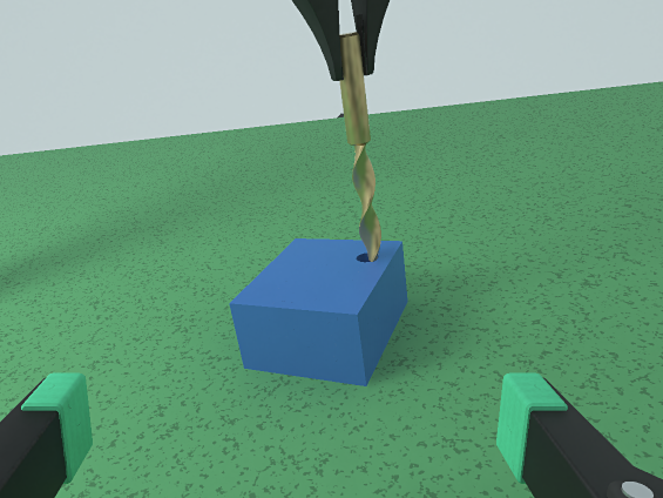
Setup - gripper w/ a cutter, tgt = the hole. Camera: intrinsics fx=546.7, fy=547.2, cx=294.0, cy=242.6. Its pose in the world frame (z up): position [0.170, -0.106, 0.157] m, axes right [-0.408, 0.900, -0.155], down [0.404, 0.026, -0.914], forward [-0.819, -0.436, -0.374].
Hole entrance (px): (367, 257)
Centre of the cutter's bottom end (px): (373, 257)
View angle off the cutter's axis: 64°
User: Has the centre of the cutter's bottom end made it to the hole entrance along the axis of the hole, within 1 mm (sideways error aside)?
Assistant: Yes
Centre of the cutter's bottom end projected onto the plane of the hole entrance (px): (373, 257)
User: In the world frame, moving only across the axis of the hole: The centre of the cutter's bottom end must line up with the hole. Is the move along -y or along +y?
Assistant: -y
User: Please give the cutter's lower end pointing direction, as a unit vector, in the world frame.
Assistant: [-0.02, 0.00, -1.00]
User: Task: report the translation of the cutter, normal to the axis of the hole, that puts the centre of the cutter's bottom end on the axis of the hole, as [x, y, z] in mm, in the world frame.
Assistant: [0.2, -3.1, 0.0]
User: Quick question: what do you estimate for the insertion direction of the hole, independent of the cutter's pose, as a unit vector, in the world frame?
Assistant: [0.00, 0.00, -1.00]
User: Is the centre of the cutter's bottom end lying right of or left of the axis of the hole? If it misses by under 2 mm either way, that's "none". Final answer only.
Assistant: Right
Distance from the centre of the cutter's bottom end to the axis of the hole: 0.0031 m
